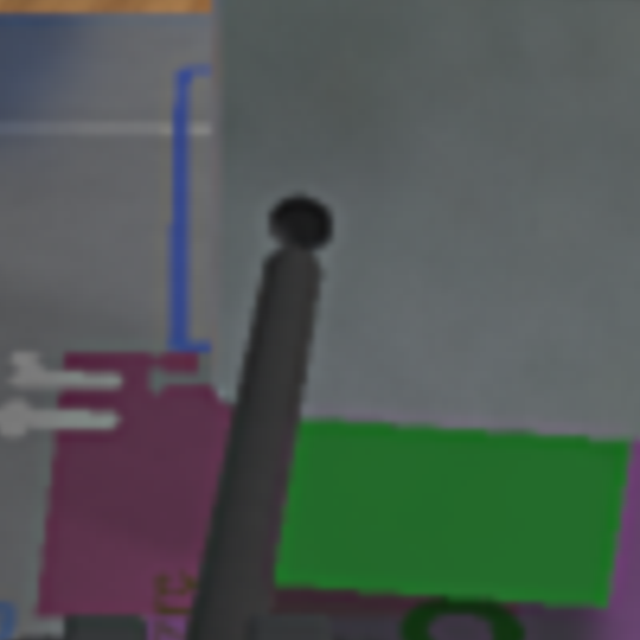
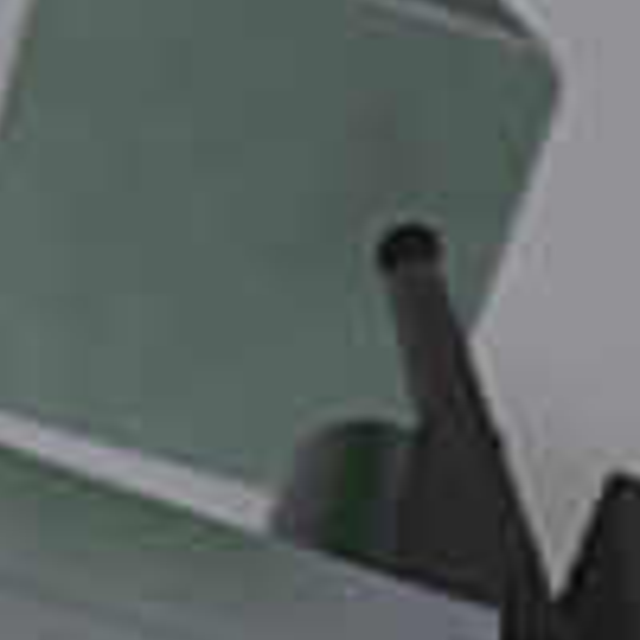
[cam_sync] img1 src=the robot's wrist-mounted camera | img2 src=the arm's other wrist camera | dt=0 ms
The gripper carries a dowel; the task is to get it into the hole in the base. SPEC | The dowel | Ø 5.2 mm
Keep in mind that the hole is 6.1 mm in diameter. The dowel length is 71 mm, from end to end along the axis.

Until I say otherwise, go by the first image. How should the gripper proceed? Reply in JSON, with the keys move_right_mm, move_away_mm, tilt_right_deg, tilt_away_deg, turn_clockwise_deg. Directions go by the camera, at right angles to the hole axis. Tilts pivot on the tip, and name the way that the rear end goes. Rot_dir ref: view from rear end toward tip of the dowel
{"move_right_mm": -0.1, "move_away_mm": 0.4, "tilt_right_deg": 0, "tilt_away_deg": 0, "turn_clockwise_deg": 0}
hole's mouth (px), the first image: [300, 225]
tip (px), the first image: [292, 272]
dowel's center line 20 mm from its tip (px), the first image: [269, 398]
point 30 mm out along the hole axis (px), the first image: [265, 407]
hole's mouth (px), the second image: [410, 256]
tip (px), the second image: [416, 288]
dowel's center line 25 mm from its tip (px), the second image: [444, 385]
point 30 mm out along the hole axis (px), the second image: [443, 362]
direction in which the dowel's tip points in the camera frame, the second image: [-0.12, -0.28, 0.95]
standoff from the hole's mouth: 9 mm
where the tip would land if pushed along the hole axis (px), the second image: [407, 259]
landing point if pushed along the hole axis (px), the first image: [302, 222]
